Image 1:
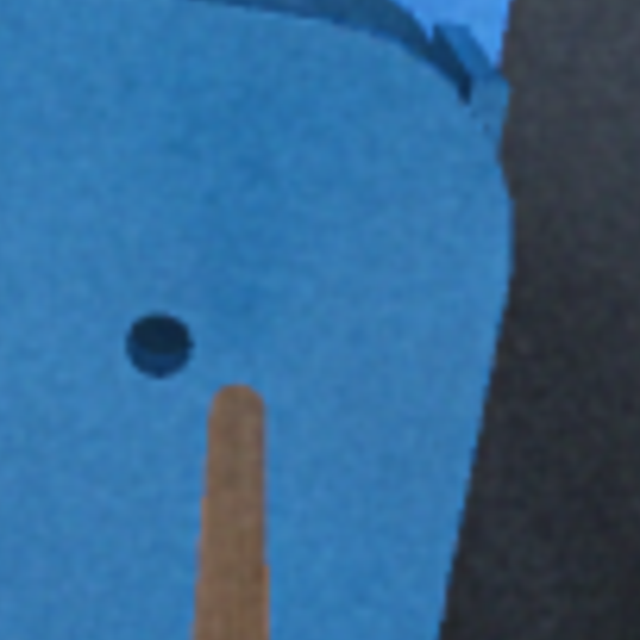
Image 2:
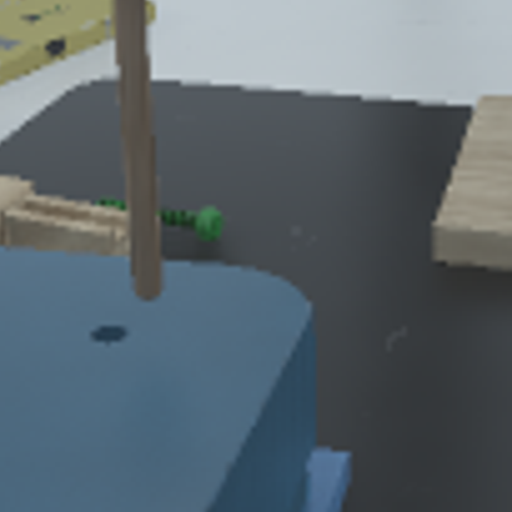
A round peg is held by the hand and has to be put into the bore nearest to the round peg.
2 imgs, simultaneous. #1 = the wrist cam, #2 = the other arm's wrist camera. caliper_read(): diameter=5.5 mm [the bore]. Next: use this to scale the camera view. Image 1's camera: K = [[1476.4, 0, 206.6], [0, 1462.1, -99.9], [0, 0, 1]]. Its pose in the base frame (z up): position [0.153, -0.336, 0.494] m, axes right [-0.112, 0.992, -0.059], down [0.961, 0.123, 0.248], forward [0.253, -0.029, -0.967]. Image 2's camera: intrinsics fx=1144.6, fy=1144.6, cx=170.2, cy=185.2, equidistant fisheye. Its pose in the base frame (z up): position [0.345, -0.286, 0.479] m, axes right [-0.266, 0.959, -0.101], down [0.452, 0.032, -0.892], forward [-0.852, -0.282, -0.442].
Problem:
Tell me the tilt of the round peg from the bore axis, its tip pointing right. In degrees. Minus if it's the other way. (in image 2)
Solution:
0
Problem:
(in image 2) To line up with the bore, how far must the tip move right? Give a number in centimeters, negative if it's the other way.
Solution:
-0.59
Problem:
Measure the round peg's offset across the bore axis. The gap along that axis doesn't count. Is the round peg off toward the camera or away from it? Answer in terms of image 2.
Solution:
toward
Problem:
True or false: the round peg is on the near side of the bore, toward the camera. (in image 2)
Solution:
True
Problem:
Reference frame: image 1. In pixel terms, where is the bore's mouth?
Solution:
(159, 345)
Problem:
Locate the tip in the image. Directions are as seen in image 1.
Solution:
(238, 400)
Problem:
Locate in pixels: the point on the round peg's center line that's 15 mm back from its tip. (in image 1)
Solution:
(234, 502)
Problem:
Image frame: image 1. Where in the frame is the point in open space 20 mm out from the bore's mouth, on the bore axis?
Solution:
(138, 467)
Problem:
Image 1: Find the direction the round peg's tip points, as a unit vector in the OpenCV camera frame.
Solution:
[0.04, -0.11, 0.99]
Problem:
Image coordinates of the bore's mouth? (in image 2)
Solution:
(109, 334)
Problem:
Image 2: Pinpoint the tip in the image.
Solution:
(149, 299)
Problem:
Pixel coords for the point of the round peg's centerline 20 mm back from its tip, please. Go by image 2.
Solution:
(139, 161)
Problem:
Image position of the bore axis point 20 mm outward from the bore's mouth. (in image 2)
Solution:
(98, 202)
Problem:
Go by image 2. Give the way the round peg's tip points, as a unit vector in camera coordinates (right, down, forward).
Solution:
[0.06, 0.95, 0.32]
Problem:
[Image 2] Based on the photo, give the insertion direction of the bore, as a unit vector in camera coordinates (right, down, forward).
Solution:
[0.06, 0.95, 0.32]
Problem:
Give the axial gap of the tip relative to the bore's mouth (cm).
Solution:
0.64
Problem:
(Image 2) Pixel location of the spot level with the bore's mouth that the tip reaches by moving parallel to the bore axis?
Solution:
(151, 340)
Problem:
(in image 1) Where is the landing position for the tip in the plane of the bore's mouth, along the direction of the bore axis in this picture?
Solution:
(239, 365)
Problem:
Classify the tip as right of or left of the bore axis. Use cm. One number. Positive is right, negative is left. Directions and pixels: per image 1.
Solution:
0.65
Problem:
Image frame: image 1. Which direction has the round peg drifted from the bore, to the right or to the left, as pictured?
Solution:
It has drifted to the right.
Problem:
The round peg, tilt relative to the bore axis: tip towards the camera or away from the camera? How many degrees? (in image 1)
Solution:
0°
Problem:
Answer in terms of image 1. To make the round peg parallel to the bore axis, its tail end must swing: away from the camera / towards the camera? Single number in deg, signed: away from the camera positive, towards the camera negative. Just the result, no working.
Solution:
0
